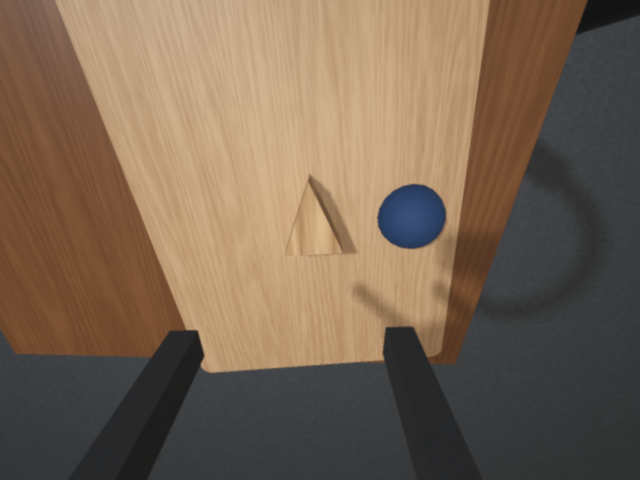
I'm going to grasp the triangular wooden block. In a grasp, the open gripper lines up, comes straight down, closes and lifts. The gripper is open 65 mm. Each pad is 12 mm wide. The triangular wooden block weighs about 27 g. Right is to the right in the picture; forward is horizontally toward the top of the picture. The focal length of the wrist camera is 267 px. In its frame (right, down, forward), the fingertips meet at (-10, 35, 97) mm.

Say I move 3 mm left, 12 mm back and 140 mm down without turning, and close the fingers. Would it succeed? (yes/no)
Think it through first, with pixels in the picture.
Open fingertips: (266, 225) and (342, 224)
Their height above the table: 12 mm
Way in: clear.
The fingers overlap it by 20 mm from their tips.
Width at the pads: 37 mm
Once gripped, the pads press on it about 20° from head-on.
Weight: about 27 g
Center of mass: (312, 224), 1 mm horizontally from the middle of where it's gripped
The pads can hold that.
Answer: yes
